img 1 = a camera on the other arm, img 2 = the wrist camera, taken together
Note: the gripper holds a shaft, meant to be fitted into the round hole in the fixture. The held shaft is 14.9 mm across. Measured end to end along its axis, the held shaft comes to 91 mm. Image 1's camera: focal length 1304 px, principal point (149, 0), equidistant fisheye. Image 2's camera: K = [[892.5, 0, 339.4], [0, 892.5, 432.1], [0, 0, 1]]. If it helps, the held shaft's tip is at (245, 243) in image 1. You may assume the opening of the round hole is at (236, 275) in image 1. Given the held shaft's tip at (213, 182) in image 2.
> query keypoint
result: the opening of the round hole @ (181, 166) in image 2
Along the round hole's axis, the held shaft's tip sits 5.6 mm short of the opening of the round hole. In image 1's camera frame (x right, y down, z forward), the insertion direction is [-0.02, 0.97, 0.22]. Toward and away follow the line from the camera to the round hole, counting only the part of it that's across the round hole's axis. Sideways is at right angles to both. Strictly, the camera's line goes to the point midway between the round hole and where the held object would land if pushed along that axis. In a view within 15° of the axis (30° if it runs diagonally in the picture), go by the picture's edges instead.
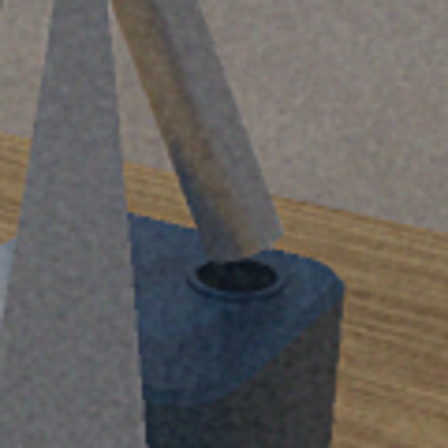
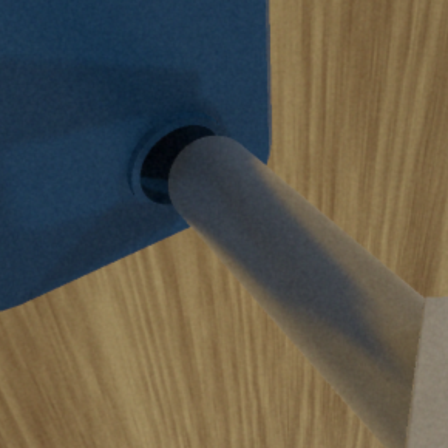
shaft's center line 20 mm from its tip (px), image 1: (208, 145)
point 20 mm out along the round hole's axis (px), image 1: (241, 174)
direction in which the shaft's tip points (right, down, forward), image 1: [0.35, 0.93, 0.13]
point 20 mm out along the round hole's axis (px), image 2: (247, 244)
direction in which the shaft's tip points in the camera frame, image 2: [-0.45, -0.54, 0.71]
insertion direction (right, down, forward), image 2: [-0.58, -0.71, 0.39]
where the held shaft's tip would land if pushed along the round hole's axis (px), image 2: (195, 161)
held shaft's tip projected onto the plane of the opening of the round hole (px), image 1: (244, 270)
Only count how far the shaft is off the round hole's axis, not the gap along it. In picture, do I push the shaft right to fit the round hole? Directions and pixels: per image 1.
No
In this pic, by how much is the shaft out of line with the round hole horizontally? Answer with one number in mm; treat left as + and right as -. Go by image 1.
-1.3 mm
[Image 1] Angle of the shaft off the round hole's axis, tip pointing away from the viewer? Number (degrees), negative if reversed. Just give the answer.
-3
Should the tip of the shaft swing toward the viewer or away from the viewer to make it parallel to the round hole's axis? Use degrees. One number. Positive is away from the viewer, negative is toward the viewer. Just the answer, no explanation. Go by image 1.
3
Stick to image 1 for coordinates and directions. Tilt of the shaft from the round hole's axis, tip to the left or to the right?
right
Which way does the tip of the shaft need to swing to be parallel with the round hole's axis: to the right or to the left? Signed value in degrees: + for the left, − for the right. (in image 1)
22
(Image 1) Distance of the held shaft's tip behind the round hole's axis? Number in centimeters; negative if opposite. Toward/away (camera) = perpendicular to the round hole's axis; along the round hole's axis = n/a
0.21
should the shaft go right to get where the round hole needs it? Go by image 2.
no
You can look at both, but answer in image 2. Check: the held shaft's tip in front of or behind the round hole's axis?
behind
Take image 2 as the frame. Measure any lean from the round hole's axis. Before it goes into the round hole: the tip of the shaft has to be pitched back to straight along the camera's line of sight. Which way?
Toward the lens
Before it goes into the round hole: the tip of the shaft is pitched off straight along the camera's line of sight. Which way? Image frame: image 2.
Away from the lens
